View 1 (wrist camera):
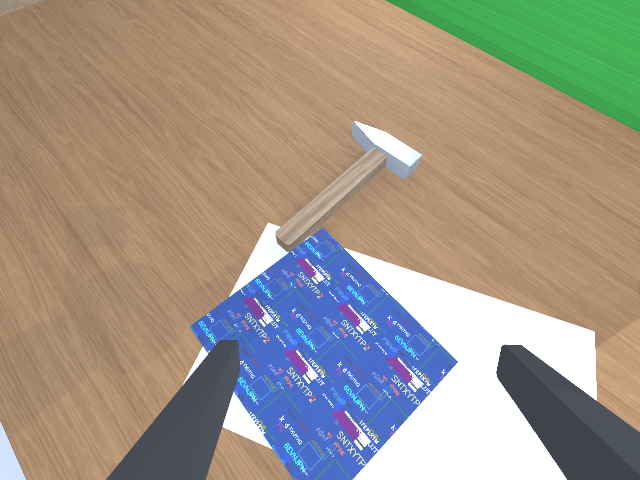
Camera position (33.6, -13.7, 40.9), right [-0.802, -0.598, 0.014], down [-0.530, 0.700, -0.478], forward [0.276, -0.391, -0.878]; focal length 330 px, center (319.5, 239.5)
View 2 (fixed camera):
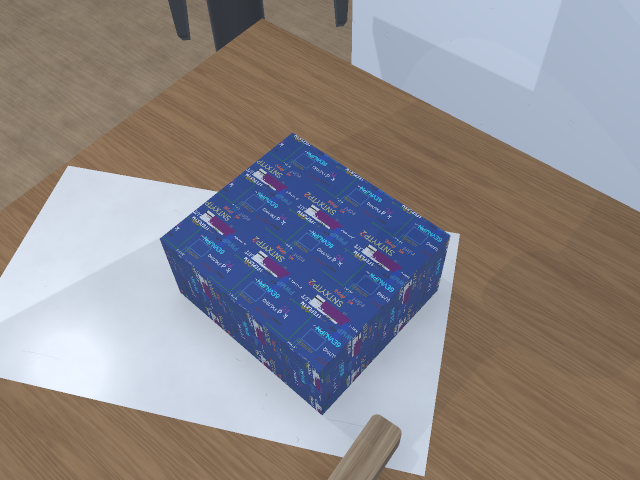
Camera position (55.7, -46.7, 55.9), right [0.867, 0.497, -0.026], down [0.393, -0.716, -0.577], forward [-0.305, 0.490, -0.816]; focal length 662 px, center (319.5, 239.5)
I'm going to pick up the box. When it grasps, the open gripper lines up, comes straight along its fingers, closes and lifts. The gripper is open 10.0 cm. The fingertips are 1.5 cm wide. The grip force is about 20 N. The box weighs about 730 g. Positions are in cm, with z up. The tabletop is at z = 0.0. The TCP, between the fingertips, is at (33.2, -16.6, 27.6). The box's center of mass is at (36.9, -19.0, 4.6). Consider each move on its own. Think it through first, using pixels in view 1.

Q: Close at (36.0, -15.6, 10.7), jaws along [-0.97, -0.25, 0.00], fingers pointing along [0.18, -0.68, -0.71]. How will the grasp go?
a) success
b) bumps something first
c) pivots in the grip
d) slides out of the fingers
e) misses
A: Open fingertips: (253, 356) and (361, 405)
Their height above the table: 10.7 cm
Way in: clear.
Between the pads: nothing. They close 1.4 cm to the side of it.
Answer: e

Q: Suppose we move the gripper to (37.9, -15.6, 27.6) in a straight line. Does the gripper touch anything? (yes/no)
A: Path of the gripper's tip: (369, 357) to (259, 306)
Height above the table: 27.6 cm to 27.6 cm
Nothing is in the way.
Answer: no
